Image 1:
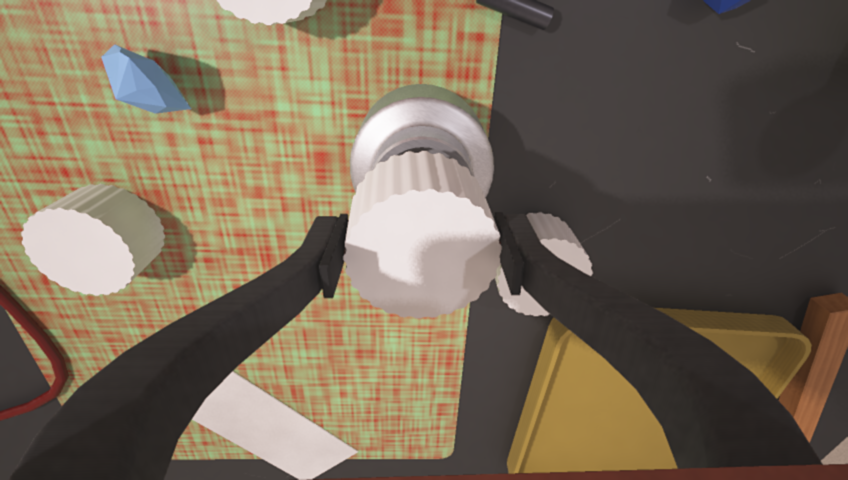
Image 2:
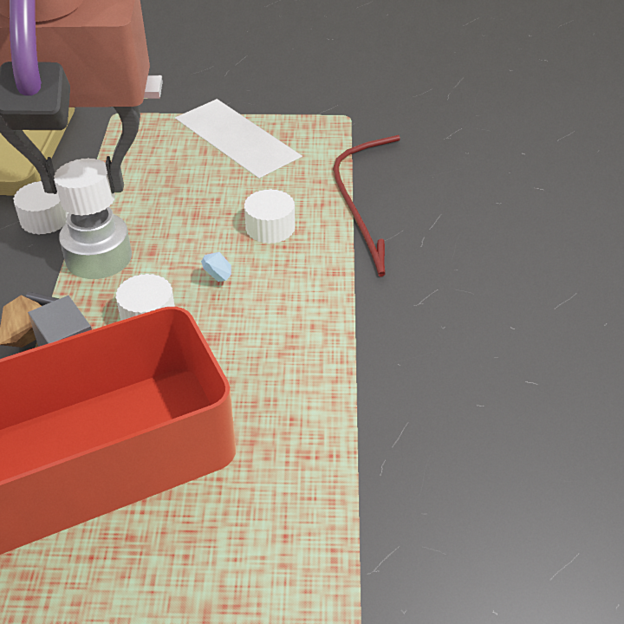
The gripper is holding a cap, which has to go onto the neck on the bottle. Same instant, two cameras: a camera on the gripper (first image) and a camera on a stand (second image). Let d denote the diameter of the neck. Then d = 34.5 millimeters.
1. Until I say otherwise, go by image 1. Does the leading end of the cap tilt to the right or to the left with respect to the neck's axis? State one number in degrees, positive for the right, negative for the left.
-2.9

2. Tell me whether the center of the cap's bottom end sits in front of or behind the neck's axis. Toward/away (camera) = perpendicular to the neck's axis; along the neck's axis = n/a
Behind

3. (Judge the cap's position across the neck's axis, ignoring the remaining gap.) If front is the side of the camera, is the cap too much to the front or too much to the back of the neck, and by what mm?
Too much to the back, 2 mm.

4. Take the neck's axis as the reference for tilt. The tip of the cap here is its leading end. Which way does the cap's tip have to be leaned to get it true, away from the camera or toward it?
Away

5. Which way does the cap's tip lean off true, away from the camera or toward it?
Toward

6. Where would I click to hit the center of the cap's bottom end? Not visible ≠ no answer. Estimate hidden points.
[419, 214]

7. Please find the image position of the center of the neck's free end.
[422, 189]

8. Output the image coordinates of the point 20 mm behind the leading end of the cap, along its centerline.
[423, 252]

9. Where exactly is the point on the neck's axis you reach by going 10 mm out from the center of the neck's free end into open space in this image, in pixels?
[422, 203]

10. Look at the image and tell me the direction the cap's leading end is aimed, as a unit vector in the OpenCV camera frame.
[-0.08, -0.55, 0.83]

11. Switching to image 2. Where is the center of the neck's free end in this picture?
[89, 215]

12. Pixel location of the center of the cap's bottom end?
[88, 199]

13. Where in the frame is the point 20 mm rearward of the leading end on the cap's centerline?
[82, 176]

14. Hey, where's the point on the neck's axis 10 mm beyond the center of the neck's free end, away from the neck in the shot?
[87, 205]

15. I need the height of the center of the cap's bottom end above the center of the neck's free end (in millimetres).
13 mm

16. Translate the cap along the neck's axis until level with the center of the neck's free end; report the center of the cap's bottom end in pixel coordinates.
[91, 213]

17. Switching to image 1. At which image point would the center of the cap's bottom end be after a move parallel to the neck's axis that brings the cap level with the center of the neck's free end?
[419, 196]
